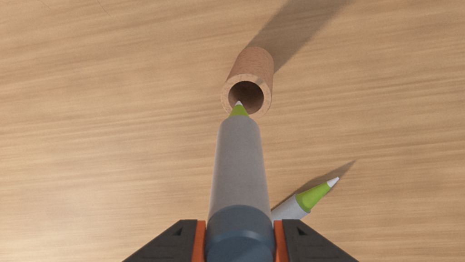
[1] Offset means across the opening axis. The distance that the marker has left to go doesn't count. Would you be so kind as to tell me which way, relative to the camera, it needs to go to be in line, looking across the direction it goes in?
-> Toward the camera
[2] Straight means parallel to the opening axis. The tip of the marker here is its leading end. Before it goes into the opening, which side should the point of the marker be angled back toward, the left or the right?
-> It should be angled back toward the right.
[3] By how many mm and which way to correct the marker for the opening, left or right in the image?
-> 3 mm right
